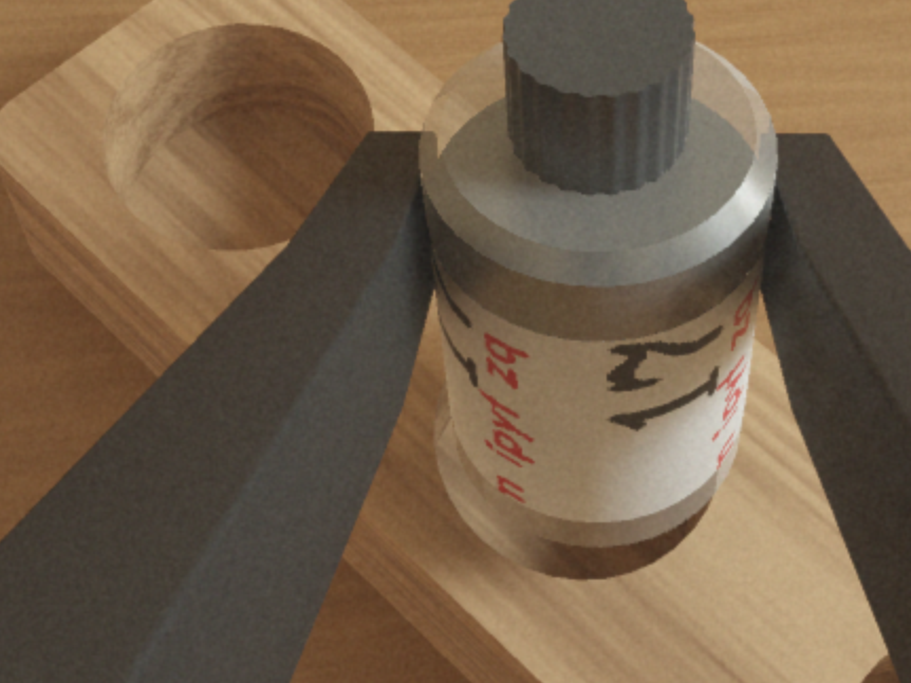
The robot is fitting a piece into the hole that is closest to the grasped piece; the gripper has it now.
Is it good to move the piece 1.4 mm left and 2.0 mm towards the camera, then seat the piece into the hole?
No. That move goes the wrong way. Swing the piece's upper end 10.5° right and 7.8° towards the camera, pivoting on its leading end. Shift the piece 1.4 mm left and 2.0 mm away from the camera. Then slide it straight in.
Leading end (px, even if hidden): (596, 422)
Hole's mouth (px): (580, 431)
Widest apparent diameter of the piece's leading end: 248 px
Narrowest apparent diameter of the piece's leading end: 217 px
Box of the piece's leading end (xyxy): [472, 319, 721, 538]
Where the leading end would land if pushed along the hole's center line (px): (586, 451)
